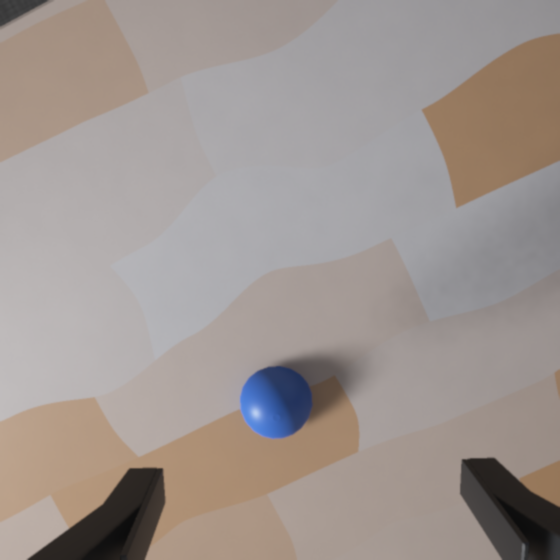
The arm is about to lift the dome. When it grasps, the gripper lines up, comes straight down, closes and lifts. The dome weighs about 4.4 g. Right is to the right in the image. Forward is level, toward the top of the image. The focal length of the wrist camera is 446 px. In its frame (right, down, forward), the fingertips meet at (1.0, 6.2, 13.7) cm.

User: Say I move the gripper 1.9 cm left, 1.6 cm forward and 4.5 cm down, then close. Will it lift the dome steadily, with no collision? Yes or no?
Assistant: No

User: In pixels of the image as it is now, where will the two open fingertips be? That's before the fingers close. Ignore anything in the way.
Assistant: (142, 377) and (369, 371)

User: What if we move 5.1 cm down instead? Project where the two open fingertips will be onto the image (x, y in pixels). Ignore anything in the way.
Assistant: (194, 409) and (410, 403)

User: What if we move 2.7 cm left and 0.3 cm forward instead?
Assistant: (75, 477) and (372, 468)

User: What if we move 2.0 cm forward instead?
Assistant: (161, 424) and (464, 415)
